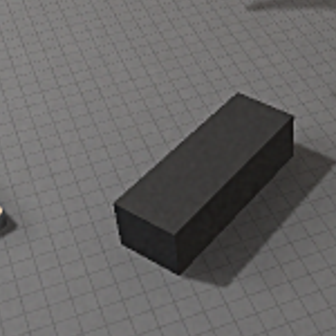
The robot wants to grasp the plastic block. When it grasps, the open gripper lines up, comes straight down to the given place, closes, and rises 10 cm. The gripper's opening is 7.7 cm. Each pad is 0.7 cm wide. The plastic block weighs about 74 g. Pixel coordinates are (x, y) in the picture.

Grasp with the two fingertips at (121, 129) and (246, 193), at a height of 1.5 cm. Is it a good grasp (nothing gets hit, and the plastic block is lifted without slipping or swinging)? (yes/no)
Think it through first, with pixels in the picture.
Way in: clear.
The fingers overlap it by 1.2 cm from their tips.
Width at the pads: 3.2 cm
Once gripped, the pads press on it head-on.
Weight: about 74 g
Center of mass: (210, 177), 0.1 cm horizontally from the middle of where it's gripped
The pads can hold that.
Answer: yes
